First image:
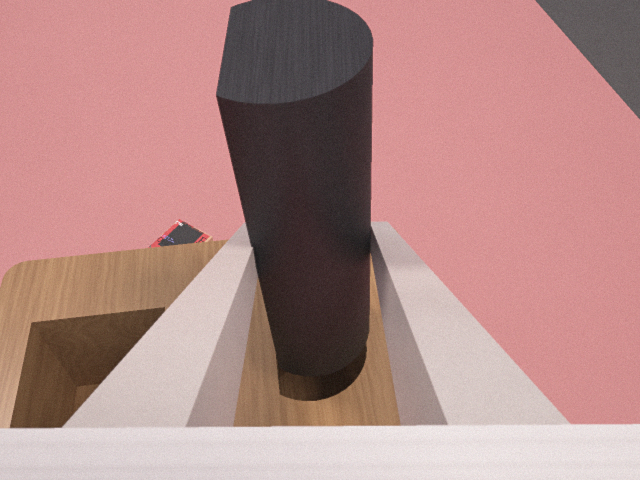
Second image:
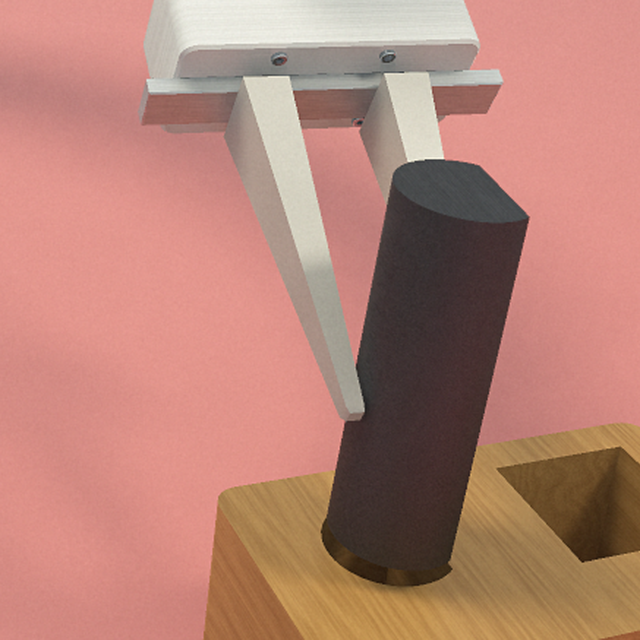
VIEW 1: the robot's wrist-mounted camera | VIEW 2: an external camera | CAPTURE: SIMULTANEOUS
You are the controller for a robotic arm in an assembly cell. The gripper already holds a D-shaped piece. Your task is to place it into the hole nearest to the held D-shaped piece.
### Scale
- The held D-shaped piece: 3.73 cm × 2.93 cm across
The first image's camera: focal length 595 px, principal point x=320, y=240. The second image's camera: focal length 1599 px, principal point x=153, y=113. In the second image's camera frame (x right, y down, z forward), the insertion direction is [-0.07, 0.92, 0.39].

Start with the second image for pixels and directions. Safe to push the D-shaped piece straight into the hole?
No. Tilt the D-shaped piece's tail end 3° left, pivoting on its lower end. Turn it 7° counterclockwise, as seen from its tail end. Shift the D-shaped piece 4.0 mm to the far side. Then guide it straight in.
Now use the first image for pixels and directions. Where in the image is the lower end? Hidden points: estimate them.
x=312, y=324
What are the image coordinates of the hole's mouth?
x=309, y=346
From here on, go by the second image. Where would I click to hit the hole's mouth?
x=389, y=541
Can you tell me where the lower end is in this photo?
x=393, y=527
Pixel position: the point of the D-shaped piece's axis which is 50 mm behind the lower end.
x=426, y=372
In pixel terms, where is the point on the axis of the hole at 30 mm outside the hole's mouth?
x=403, y=452
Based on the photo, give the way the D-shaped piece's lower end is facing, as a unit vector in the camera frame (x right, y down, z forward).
[-0.12, 0.92, 0.37]
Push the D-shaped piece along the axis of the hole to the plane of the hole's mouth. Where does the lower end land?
x=389, y=550
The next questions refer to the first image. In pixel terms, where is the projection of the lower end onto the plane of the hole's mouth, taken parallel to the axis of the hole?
x=313, y=337
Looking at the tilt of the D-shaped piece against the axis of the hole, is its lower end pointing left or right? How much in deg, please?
Right, 3°
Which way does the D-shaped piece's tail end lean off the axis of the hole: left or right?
Left
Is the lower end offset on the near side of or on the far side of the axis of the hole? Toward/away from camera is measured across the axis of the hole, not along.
Far side
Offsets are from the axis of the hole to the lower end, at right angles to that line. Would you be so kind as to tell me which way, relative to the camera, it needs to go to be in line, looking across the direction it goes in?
Toward the camera
